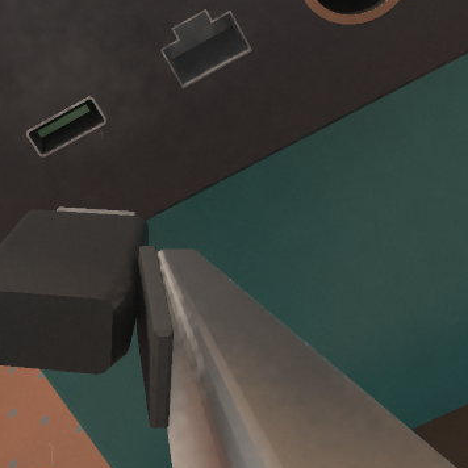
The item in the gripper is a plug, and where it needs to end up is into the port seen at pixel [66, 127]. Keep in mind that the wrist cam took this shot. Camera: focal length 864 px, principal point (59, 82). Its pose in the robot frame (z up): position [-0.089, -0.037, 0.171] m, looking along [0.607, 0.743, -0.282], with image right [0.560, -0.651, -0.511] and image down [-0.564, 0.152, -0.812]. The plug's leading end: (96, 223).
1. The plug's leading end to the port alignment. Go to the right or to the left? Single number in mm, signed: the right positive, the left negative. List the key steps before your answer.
Leading end at (96, 223), port at (66, 127)
Gap along the axis ≈ 17.9 mm
Pushed straight in, it lands at (92, 173)
Its miss has a component of 23.5 px to the right
Scale that way ≈ 5.86 px/mm
Offset = 23.5 / 5.86 = 4.0 mm
Answer: -4.0
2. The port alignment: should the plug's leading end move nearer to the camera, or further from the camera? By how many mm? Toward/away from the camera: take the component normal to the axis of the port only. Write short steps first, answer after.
Leading end at (96, 223), port at (66, 127)
Gap along the axis ≈ 17.9 mm
Pushed straight in, it lands at (92, 173)
Its miss has a component of 47.3 px further from the camera
Scale that way ≈ 5.38 px/mm
Offset = 47.3 / 5.38 = 8.8 mm
Answer: Nearer, 8.8 mm
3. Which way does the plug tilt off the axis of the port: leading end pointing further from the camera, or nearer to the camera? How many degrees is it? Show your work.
Leading end at (96, 223)
30 mm back along its center line: (64, 286)
If it were straight, that would be at (106, 343)
The difference has a component of 53.4 px nearer to the camera
At about 7.18 px/mm, that's 53.4 / 7.18 = 7.4 mm
Its rear end leans asin(7.4 / 30) = 14° that way, so its leading end points further from the camera
Answer: Further, 14 deg
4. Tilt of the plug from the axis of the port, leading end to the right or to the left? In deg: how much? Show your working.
Leading end at (96, 223)
30 mm back along its center line: (64, 286)
If it were straight, that would be at (106, 343)
The difference has a component of 39.4 px to the left
At about 8.38 px/mm, that's 39.4 / 8.38 = 4.7 mm
Its rear end leans asin(4.7 / 30) = 9° that way, so its leading end points to the right
Answer: Right, 9 deg
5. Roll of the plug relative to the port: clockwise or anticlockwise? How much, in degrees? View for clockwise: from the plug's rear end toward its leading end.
Clockwise, 31 deg
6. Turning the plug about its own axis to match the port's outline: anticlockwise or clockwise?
Anticlockwise
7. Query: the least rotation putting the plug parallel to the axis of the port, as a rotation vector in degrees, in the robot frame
[11, -13, 1]
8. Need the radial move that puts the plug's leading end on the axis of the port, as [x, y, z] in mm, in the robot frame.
[0.3, -0.4, 9.7]
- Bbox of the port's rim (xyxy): [27, 98, 105, 155]
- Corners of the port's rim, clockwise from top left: (27, 133), (90, 98), (105, 121), (42, 155)
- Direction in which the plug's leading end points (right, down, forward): [0.17, -0.09, 0.98]
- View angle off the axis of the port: 22 deg
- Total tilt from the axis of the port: 17 deg
